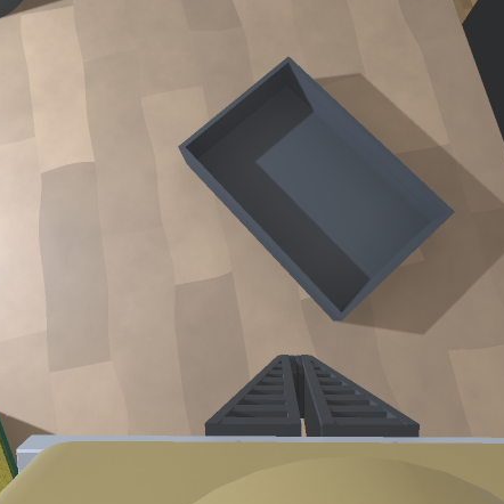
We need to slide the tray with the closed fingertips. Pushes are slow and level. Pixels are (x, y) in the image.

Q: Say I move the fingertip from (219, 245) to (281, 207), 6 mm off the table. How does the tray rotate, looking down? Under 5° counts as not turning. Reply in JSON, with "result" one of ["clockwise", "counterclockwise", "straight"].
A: {"result": "straight"}
